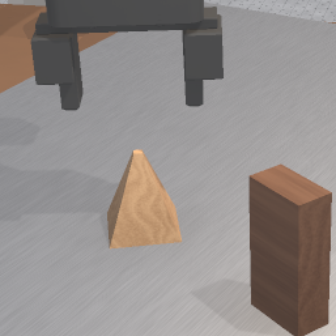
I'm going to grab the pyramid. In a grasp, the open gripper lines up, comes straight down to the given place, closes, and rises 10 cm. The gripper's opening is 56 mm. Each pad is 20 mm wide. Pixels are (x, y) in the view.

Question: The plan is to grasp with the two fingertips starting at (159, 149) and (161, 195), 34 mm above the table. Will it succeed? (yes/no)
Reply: yes
